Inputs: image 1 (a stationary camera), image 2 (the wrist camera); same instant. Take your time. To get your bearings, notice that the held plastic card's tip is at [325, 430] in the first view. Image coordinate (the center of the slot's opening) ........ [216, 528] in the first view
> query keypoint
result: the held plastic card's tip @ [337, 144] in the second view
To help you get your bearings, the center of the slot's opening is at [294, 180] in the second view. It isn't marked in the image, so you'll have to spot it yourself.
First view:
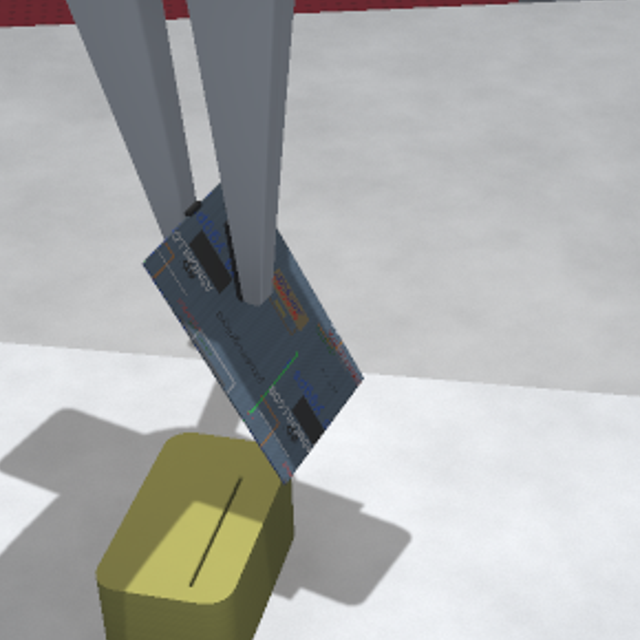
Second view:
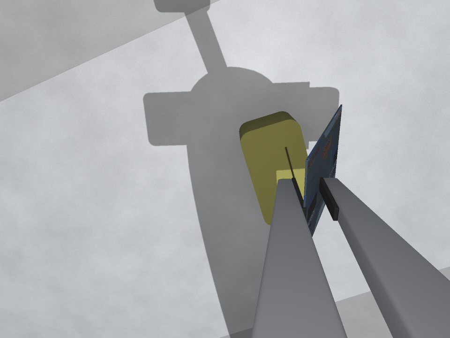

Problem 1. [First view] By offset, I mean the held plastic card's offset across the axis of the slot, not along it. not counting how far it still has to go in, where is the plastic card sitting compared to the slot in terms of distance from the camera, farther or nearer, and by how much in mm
farther, 16 mm

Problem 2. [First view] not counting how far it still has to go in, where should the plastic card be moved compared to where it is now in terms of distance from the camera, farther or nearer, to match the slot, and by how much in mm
nearer, 16 mm

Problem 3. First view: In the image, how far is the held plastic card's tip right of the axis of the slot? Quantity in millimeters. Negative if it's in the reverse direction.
37

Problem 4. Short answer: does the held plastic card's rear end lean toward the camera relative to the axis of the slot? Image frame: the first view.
No

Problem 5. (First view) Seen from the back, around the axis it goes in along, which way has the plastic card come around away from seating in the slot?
Clockwise

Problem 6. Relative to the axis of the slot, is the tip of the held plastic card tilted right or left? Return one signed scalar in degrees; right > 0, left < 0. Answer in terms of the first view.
26

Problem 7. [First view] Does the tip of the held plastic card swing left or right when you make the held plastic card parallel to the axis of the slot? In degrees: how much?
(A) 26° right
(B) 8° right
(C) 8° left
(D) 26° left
D
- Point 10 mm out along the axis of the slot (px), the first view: [214, 505]
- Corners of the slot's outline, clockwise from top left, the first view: [238, 478], [242, 478], [193, 583], [189, 582]
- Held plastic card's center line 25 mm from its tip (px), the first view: [289, 370]
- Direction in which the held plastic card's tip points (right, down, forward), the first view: [0.43, 0.76, 0.49]
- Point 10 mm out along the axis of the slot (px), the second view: [297, 185]
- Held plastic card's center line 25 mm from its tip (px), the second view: [330, 160]
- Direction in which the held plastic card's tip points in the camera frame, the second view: [0.45, -0.42, 0.79]
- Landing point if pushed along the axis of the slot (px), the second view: [326, 135]
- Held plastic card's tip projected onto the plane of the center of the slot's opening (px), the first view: [327, 489]

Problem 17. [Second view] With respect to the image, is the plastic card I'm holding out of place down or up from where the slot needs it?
up

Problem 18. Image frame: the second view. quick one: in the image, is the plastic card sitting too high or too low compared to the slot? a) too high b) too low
a
